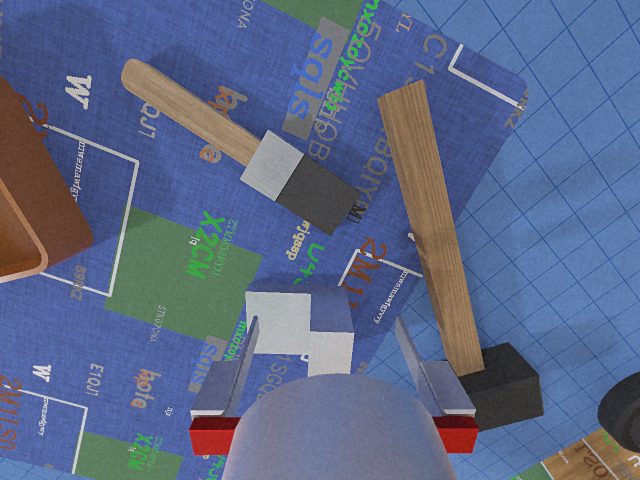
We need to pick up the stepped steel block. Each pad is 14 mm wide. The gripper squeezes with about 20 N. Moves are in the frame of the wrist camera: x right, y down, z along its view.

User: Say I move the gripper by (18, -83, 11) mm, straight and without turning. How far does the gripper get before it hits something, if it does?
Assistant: About 65 mm

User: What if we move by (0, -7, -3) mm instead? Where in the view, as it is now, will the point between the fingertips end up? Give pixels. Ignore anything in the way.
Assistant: (327, 315)

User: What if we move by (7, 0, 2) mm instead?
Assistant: (337, 324)

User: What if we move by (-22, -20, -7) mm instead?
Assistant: (291, 295)

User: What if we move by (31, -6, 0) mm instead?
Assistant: (378, 315)

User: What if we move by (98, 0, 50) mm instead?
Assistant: (449, 306)

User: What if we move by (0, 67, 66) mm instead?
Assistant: (325, 380)

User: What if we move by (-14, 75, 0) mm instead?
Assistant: (304, 444)
